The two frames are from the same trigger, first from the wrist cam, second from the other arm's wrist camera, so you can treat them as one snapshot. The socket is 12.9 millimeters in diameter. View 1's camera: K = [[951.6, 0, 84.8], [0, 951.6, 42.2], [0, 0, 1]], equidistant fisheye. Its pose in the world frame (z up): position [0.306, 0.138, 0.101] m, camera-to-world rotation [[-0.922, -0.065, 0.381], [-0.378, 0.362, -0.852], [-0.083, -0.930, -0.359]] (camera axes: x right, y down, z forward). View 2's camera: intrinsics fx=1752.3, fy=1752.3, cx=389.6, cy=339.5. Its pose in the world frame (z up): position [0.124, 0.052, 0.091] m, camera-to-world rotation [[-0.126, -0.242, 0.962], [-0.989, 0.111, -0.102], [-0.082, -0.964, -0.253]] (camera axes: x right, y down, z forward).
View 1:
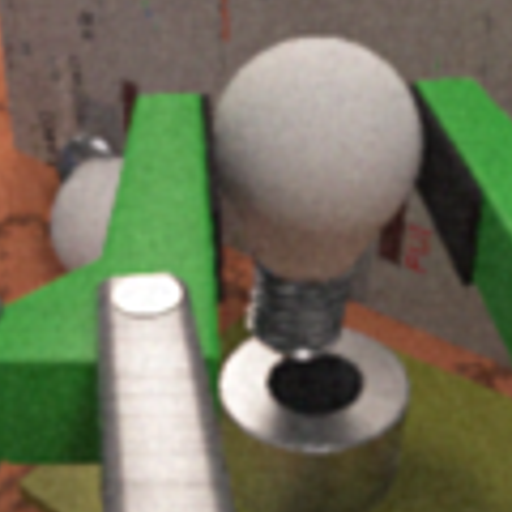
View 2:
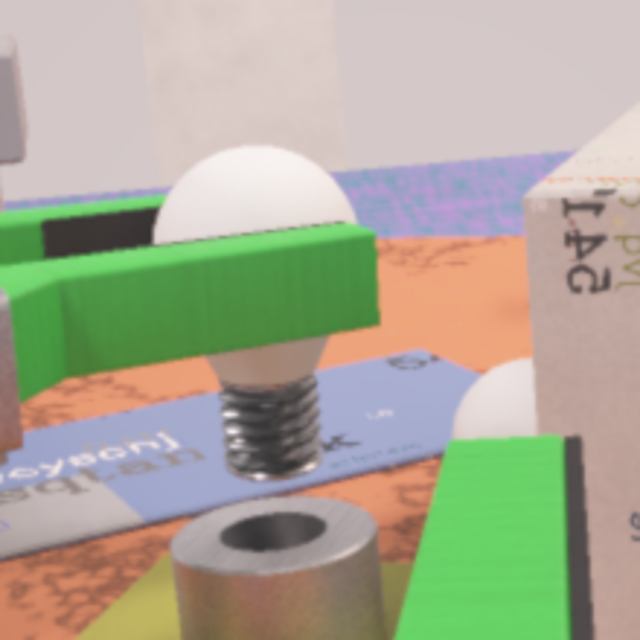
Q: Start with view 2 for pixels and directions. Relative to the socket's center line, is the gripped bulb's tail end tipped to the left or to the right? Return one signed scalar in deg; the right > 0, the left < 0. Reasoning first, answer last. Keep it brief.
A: Lower end at (274, 464)
30 mm back along its center line: (254, 218)
If it were straight, that would be at (248, 215)
The difference has a component of 5.8 px to the right
At about 8.83 px/mm, that's 5.8 / 8.83 = 0.7 mm
Its tail end leans asin(0.7 / 30) = 1° that way, so its lower end points to the left
Final answer: 1
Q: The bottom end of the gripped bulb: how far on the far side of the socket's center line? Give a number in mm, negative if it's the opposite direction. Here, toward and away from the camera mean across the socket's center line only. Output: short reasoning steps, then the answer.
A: View 2: lower end at (274, 464), socket at (273, 531)
View 1: lower end at (295, 330), socket at (315, 381)
Let g be the gap along the axis, d the offset away from view 2's camera, and s the offset to the right in view 2
s ≈ 0.9 mm
In view 2 it looks 7.9 mm out along the axis: 0.94 g + 0.35 d = 7.9
In view 1 it looks -2.9 mm across the axis (right is positive): -0.99 d + 0.17 s = -2.9
Solving: g = 7.3 mm, d = 3.1 mm
Final answer: 3.1
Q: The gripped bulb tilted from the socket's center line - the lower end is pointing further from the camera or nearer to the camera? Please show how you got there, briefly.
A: If it were straight, the gripped bulb would be seen about 72° from end-on
It's seen about 68° from end-on
Its tail end leans 72 - 68 = 4° nearer to the camera, so its lower end points further from the camera
Final answer: further
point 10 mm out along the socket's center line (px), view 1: (319, 320)
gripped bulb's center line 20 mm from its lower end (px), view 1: (311, 192)
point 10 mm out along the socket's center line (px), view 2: (264, 450)
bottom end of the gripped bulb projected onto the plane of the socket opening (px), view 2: (280, 521)
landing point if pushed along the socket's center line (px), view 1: (293, 373)
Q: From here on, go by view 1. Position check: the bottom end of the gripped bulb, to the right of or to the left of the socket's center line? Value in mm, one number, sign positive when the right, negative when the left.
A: -2.8
